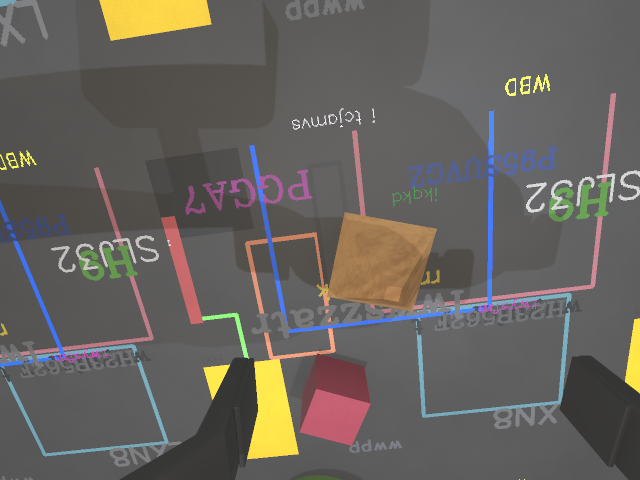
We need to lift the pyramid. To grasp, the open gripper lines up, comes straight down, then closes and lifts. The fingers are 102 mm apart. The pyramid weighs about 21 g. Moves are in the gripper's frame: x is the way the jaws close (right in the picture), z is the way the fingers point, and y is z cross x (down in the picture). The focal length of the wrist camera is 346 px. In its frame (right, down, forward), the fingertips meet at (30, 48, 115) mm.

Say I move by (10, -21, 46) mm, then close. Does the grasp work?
No

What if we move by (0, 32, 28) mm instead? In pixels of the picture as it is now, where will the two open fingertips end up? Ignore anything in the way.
(273, 400) and (506, 399)

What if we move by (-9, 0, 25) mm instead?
(246, 341) and (502, 340)
